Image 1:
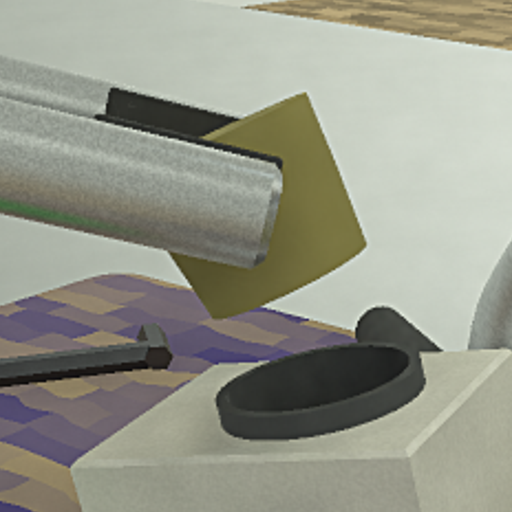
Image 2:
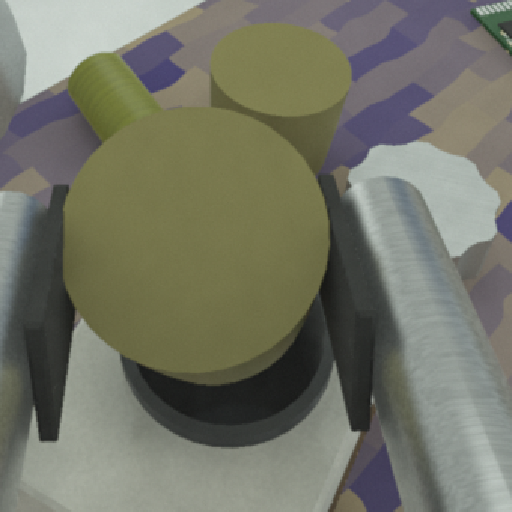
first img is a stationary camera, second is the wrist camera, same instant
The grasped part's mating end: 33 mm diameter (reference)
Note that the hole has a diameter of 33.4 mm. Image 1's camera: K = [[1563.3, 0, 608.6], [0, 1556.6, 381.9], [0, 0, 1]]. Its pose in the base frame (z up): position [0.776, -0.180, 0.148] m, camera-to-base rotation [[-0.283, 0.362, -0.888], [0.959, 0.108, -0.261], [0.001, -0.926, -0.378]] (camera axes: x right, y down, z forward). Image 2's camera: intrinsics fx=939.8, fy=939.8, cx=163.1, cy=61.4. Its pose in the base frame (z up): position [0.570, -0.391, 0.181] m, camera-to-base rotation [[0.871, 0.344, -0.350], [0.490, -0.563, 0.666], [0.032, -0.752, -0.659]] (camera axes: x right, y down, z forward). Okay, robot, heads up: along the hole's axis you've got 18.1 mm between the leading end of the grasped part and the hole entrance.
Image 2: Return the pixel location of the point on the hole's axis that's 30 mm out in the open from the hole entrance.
(227, 237)
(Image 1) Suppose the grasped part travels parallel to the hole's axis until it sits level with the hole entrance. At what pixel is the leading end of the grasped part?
(312, 374)
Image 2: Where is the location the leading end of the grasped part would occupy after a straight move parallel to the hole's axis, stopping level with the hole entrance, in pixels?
(212, 333)
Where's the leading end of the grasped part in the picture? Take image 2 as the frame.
(211, 282)
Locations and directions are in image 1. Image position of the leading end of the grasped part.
(290, 280)
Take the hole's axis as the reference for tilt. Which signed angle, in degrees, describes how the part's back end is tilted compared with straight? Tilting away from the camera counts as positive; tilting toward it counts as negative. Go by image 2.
-14°
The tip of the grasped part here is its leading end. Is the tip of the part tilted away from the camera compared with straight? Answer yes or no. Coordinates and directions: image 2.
yes
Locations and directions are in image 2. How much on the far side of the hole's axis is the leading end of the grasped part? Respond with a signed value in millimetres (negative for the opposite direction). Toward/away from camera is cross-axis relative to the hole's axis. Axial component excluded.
-1.2
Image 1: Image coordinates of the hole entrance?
(318, 377)
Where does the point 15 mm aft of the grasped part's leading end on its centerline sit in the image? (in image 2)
(202, 258)
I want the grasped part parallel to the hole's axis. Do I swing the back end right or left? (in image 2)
Right
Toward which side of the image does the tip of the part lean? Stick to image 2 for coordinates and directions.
Right
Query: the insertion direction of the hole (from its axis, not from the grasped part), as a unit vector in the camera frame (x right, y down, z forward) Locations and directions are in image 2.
[0.05, 0.65, 0.76]
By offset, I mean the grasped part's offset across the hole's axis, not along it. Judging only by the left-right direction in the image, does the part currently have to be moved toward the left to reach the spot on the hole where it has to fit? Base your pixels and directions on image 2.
No
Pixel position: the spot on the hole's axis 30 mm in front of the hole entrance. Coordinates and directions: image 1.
(281, 217)
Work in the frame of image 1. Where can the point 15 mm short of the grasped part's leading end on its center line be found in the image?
(250, 204)
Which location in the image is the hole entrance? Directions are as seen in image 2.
(226, 326)
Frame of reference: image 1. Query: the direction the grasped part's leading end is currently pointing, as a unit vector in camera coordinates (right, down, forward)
[0.40, 0.87, 0.27]
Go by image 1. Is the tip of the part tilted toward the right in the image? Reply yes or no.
yes
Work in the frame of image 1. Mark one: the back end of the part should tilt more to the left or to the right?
right
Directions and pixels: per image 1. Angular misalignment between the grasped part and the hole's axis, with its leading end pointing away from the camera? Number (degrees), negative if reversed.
-6
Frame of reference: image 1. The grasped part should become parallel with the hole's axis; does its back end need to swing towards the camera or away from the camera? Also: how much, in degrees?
6° towards
